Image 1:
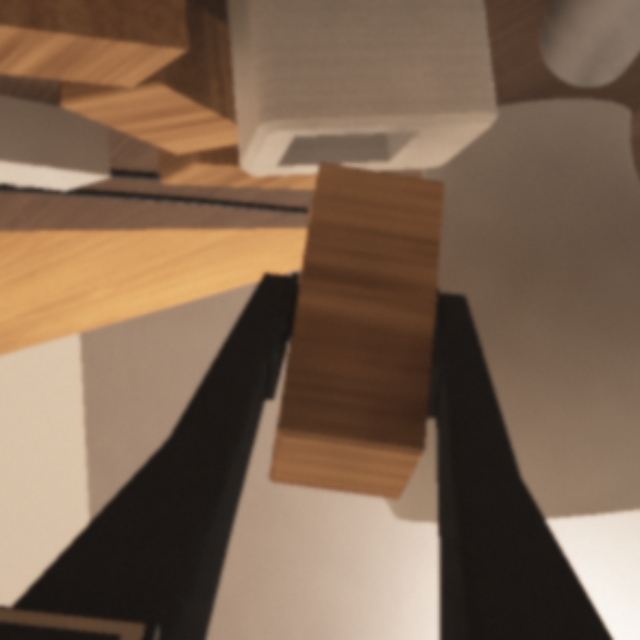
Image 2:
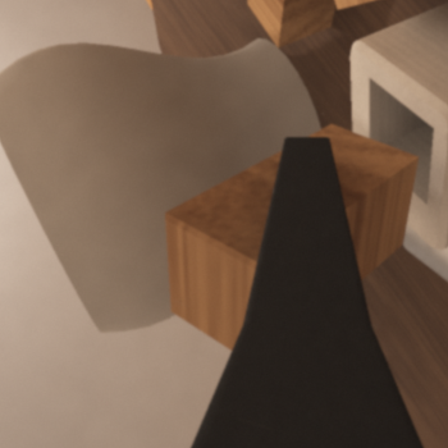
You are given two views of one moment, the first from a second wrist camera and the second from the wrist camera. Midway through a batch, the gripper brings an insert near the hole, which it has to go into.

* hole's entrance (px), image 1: (345, 149)
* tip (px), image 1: (373, 203)
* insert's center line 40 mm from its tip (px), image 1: (349, 411)
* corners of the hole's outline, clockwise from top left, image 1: (294, 136), (420, 131), (389, 161), (275, 166)
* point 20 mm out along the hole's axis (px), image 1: (355, 256)
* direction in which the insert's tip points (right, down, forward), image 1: [0.09, -0.82, 0.56]
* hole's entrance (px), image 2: (398, 141)
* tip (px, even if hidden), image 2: (369, 182)
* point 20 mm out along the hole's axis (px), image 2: (324, 177)
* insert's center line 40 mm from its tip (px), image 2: (249, 266)
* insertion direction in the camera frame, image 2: [0.85, -0.42, 0.32]
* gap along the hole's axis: 11.2 mm
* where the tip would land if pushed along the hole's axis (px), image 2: (409, 162)
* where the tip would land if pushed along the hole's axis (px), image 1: (367, 143)
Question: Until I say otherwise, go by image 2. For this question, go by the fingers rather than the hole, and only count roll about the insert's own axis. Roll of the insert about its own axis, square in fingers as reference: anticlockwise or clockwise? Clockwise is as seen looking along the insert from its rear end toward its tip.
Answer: clockwise
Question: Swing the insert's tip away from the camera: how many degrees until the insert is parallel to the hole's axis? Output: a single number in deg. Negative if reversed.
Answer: -26
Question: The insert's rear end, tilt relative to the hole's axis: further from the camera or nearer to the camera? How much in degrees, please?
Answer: nearer, 26°
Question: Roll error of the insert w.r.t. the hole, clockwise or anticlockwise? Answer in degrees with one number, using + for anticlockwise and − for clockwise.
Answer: 5
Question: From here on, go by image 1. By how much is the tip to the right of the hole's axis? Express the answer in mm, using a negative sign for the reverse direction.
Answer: 4.1
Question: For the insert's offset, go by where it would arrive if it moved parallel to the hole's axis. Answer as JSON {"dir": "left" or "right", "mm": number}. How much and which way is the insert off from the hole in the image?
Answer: {"dir": "right", "mm": 4.1}
